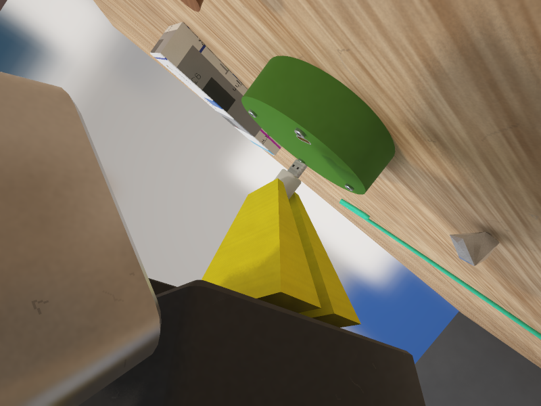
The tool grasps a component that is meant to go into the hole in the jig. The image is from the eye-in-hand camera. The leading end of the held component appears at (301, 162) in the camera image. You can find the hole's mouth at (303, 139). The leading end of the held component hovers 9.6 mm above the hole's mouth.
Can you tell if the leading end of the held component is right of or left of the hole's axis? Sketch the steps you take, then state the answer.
Tip at (301, 162), hole at (303, 139)
Gap along the axis ≈ 9.6 mm
Pushed straight in, it lands at (315, 145)
Its miss has a component of 12.4 px right
Scale that way ≈ 2.2 px/mm
Offset = 12.4 / 2.2 = 5.6 mm
So: right

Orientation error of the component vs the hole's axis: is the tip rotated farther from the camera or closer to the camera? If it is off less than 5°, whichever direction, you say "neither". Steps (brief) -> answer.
If it were straight, the component would be seen about 82° from end-on
It's seen about 82° from end-on
Its back end leans 82 - 82 = 0°
So: neither

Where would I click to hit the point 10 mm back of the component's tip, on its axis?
(288, 180)

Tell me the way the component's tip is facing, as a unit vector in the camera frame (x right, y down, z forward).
[0.61, -0.79, -0.06]

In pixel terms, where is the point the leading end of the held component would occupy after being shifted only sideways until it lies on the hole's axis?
(290, 156)

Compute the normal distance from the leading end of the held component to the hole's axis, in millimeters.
8.5 mm
